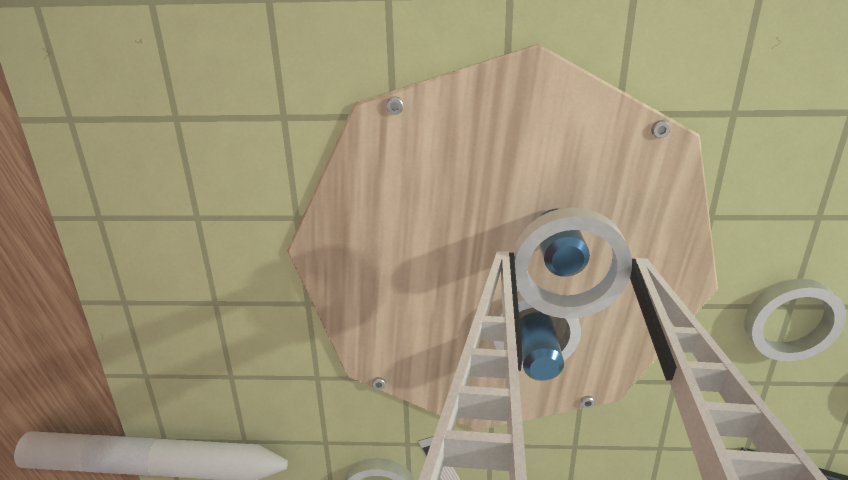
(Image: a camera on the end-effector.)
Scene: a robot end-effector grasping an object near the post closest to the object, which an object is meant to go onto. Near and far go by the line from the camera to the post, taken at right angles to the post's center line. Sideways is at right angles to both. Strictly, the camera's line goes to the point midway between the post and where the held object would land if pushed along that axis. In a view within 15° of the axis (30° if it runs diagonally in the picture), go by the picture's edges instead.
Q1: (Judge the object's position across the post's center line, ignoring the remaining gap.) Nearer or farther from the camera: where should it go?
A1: farther
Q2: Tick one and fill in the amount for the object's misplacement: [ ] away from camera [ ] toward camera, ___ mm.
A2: Toward camera, 5.8 mm
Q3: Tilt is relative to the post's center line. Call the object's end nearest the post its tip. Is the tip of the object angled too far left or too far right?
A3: Too far right
